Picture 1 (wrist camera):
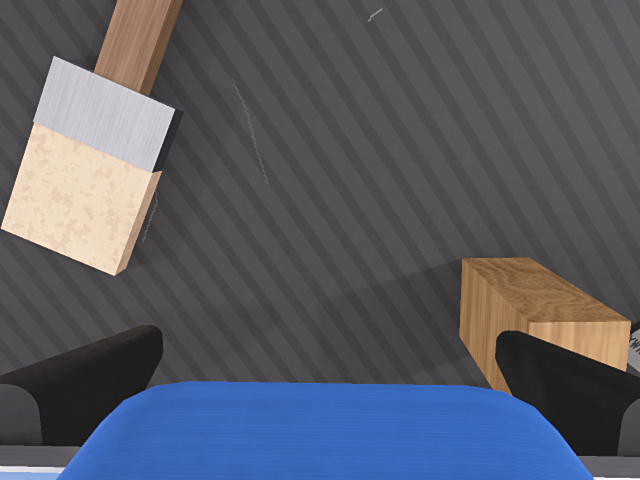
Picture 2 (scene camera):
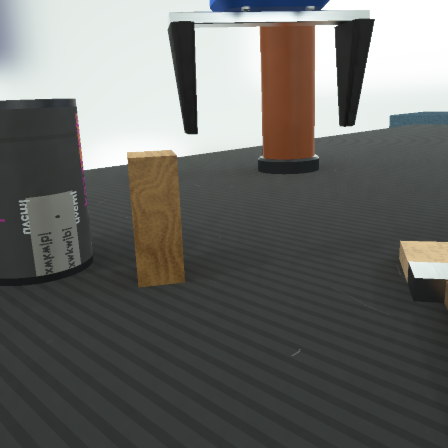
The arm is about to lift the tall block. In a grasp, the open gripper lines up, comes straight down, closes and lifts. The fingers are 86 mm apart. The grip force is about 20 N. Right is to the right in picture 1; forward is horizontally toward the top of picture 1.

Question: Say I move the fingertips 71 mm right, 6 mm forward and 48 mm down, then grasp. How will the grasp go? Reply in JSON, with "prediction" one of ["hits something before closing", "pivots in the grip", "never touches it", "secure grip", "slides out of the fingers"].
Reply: {"prediction": "secure grip"}
